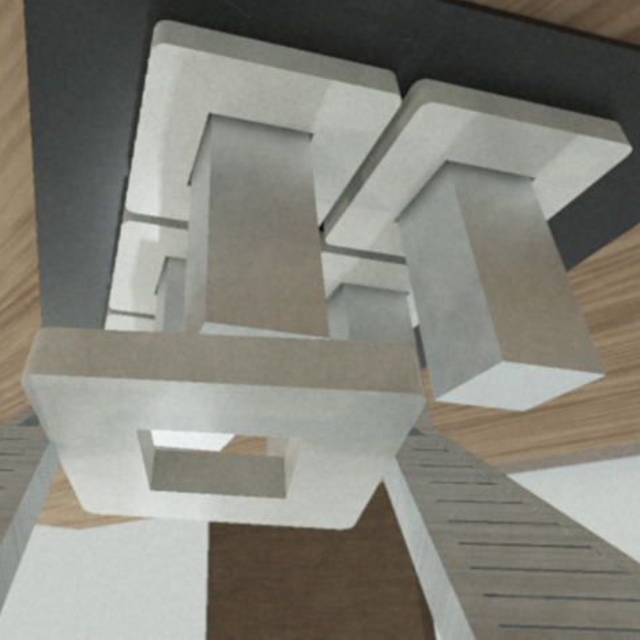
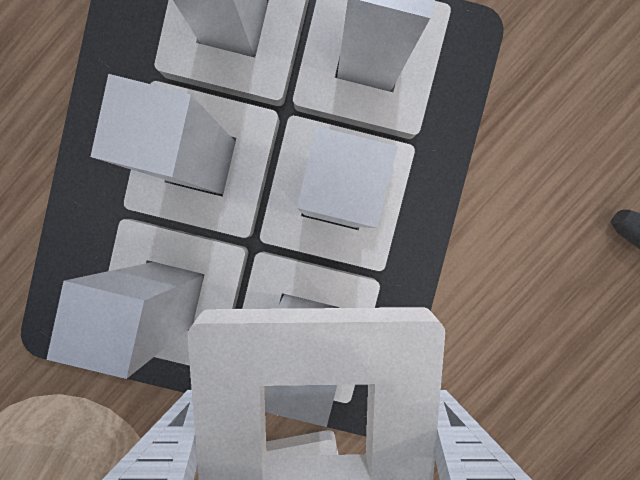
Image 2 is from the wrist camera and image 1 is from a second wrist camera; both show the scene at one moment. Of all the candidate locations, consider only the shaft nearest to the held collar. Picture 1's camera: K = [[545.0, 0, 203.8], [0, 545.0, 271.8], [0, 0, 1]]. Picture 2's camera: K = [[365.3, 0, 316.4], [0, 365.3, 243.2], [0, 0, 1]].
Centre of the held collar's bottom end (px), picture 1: [220, 423]
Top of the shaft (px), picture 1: [249, 356]
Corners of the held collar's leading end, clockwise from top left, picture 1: [32, 324], [419, 342], [346, 489], [93, 474]
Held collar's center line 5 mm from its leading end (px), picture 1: [218, 449]
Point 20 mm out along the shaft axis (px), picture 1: [251, 458]
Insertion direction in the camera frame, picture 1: [0.03, -0.84, 0.54]
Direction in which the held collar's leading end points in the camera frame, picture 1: [0.06, -0.74, 0.67]
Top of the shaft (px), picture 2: [296, 379]
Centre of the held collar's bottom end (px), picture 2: [316, 411]
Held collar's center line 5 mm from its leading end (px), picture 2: [317, 425]
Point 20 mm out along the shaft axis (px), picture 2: [292, 413]
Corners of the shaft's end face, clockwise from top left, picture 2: [266, 330], [346, 349], [326, 427], [247, 408]
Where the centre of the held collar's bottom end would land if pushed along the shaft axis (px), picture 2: [316, 386]
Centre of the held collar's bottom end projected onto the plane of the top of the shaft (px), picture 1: [221, 350]
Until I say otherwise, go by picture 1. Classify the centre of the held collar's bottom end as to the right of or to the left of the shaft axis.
Left
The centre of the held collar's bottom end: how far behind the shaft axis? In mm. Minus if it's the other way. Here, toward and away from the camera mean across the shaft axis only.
-2.5
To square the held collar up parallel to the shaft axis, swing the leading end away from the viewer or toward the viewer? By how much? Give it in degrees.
9.6° toward
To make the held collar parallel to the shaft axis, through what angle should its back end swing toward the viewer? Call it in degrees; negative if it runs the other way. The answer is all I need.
-9.6
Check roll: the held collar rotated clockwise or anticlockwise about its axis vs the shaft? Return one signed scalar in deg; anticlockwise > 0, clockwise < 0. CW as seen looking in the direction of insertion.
13.9
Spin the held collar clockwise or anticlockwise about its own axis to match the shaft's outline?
Clockwise
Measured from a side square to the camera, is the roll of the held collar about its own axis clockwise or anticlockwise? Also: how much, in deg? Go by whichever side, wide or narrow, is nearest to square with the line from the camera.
0.6° anticlockwise
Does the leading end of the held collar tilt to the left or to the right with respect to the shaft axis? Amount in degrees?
1.4° right
